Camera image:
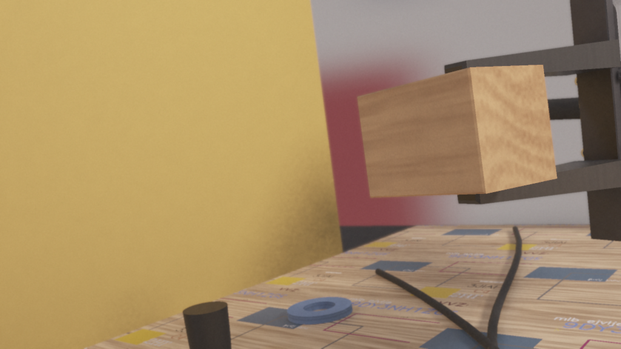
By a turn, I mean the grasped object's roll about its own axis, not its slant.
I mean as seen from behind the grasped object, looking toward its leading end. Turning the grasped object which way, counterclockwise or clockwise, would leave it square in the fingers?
counterclockwise
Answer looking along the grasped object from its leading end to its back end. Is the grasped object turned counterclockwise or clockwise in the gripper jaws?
counterclockwise
